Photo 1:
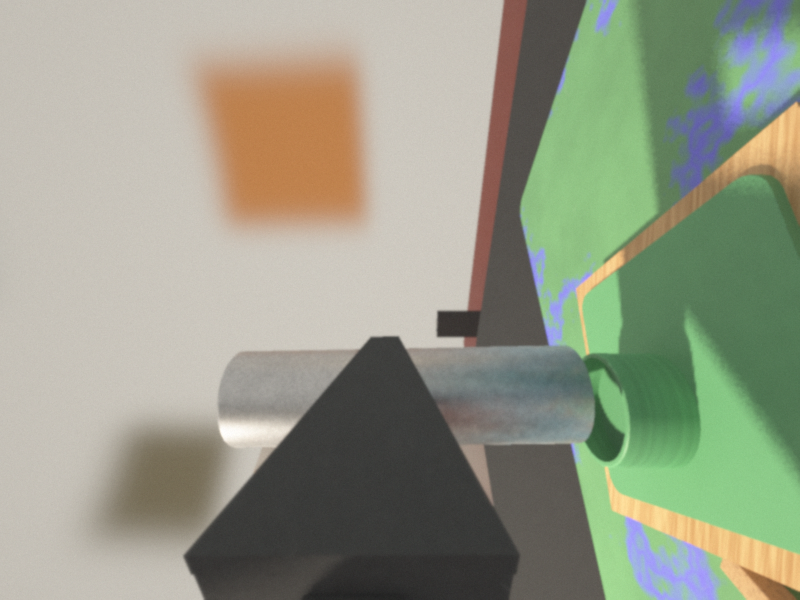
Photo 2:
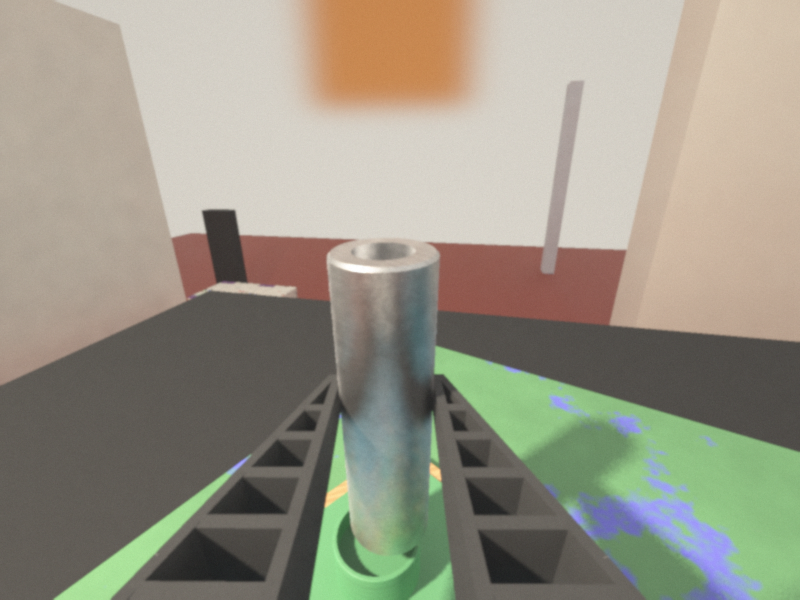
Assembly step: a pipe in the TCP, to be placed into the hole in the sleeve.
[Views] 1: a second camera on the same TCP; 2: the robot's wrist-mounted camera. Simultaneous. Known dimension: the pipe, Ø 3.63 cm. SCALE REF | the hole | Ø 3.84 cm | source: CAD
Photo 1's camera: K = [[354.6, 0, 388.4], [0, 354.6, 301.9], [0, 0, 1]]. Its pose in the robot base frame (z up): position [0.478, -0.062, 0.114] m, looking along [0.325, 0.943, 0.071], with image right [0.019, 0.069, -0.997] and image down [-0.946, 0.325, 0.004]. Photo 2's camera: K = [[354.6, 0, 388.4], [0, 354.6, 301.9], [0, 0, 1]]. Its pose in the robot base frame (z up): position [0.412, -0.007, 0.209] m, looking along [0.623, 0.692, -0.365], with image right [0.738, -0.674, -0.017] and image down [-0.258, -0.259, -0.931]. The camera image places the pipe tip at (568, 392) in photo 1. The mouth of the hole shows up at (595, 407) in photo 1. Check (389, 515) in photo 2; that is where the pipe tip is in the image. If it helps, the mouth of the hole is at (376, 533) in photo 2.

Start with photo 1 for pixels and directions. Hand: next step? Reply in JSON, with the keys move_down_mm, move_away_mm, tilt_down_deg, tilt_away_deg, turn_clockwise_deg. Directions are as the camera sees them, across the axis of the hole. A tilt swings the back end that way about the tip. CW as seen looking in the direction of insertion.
{"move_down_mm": 5.4, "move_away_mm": 3.0, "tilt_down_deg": -2, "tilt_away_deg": 2, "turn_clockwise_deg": 0}
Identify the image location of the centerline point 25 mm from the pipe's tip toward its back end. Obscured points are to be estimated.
(503, 393)
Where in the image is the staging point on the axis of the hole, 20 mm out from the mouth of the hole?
(542, 406)
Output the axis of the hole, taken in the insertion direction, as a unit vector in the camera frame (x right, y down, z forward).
[1.00, 0.00, -0.07]
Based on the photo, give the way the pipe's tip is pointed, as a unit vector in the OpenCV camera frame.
[1.00, -0.02, -0.03]
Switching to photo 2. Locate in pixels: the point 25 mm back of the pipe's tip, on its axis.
(388, 477)
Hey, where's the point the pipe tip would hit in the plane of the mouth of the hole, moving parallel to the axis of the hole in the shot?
(389, 531)
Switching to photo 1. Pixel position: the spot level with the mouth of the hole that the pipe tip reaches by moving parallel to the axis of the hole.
(597, 393)
